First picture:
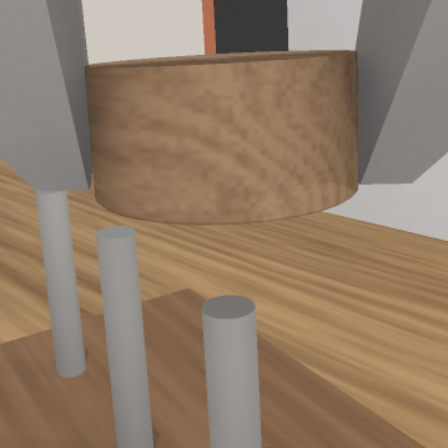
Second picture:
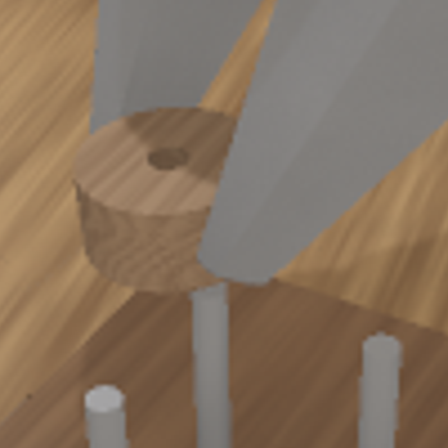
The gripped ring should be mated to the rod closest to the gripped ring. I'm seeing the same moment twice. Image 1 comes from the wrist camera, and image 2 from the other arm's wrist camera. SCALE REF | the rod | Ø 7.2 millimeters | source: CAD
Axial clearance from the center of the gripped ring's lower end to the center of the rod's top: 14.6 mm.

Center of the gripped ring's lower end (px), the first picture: (225, 188)
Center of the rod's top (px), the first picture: (228, 306)
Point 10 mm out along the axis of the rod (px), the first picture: (224, 235)
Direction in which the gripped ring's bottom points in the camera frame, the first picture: [0.05, 0.98, 0.19]
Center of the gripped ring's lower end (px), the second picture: (176, 236)
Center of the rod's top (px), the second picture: (208, 288)
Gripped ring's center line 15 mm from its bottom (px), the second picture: (169, 171)
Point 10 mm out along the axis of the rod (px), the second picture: (207, 247)
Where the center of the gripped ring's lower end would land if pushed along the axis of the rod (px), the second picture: (179, 296)
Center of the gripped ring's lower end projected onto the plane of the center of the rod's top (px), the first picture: (230, 286)

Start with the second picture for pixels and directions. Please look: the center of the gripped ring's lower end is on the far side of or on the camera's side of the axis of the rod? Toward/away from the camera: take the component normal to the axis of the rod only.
Camera's side

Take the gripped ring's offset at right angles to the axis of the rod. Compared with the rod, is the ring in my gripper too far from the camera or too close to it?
It's too close to the camera.

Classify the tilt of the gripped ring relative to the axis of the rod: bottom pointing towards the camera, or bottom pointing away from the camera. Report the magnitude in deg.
Away, 1 deg

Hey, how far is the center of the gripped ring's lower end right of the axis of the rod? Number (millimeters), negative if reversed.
-6.0

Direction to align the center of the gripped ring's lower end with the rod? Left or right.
Right

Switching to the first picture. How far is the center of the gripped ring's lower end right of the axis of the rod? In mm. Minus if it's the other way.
+0.5

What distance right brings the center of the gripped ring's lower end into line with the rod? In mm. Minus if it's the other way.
-0.5
